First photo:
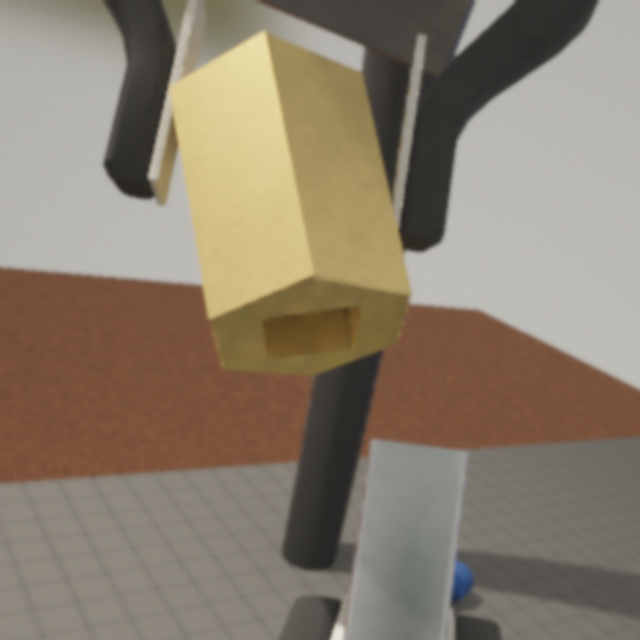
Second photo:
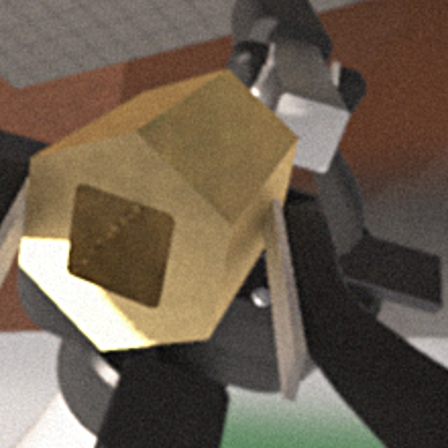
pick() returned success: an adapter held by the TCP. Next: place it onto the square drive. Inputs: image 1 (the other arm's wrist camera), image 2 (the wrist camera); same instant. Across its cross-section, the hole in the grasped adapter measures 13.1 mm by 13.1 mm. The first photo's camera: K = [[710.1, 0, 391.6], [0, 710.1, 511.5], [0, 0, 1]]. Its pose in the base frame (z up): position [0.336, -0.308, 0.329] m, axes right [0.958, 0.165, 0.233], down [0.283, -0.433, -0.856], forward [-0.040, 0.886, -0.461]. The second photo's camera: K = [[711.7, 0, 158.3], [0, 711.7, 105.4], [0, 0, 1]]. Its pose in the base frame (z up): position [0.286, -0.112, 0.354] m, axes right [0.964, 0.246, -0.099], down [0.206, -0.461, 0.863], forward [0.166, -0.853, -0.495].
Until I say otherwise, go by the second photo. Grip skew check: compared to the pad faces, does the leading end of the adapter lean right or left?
right
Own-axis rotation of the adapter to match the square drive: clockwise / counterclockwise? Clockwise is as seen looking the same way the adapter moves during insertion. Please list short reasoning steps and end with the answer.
Across its leading end, its midline runs from (138, 133) to (288, 180)
Matched to the square drive, that would run from (140, 124) to (286, 190)
So it's rolled about 7° counterclockwise
Answer: clockwise
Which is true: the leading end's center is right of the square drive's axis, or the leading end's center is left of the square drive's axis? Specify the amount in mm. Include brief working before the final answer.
Leading end at (210, 156), square drive at (304, 133)
Gap along the axis ≈ 14.9 mm
Pushed straight on, it lands at (211, 122)
Its miss has a component of 90.5 px left
Scale that way ≈ 5.56 px/mm
Offset = 90.5 / 5.56 = 16.3 mm
Answer: left, 16.3 mm
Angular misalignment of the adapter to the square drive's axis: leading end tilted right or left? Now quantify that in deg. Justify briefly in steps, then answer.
Leading end at (210, 156)
30 mm back along its center line: (132, 232)
If it were straight, that would be at (209, 259)
The difference has a component of 72.8 px left
At about 7.97 px/mm, that's 72.8 / 7.97 = 9.1 mm
Its tail end leans asin(9.1 / 30) = 18° that way, so its leading end points right
Answer: right, 18 deg
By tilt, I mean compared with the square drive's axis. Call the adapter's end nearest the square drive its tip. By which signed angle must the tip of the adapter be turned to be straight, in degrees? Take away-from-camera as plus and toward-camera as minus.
-8°
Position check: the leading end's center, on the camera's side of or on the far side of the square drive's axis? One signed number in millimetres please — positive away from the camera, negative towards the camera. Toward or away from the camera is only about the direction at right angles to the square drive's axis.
-4.7
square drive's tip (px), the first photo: (418, 458)
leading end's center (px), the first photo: (312, 334)
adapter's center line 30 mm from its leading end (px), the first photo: (274, 144)
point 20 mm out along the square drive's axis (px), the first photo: (435, 324)
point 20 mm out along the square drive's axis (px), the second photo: (319, 184)
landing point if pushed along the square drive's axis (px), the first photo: (295, 436)
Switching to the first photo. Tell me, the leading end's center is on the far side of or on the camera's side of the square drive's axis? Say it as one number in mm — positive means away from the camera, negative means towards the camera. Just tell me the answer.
-1.3
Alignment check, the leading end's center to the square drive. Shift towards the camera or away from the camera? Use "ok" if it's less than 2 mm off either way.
ok
